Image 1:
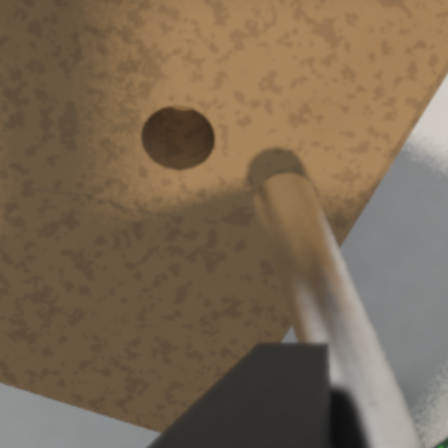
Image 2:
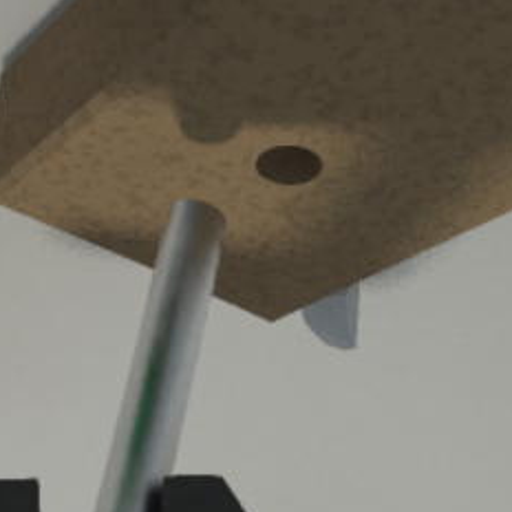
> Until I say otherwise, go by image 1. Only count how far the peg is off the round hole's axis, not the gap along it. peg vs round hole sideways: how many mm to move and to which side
12.1 mm, left
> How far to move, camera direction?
1.6 mm toward the camera.
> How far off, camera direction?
1.6 mm too far from the camera.
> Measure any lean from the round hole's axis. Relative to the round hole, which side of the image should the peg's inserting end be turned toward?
Right
